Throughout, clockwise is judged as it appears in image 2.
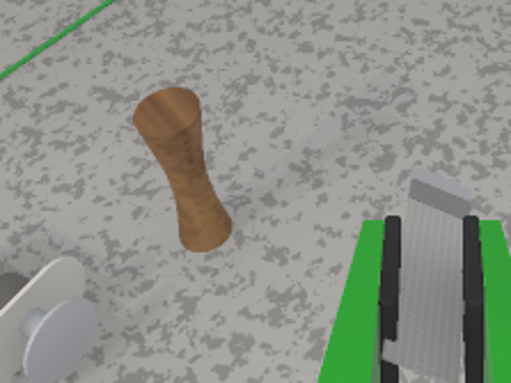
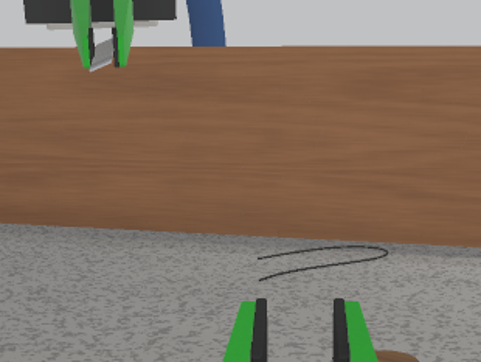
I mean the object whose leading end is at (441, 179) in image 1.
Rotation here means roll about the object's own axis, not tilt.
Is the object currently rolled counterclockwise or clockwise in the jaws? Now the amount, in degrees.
counterclockwise, 23°
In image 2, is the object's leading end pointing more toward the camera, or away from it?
toward
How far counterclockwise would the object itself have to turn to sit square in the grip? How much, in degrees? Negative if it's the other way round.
-23
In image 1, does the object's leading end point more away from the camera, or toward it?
away
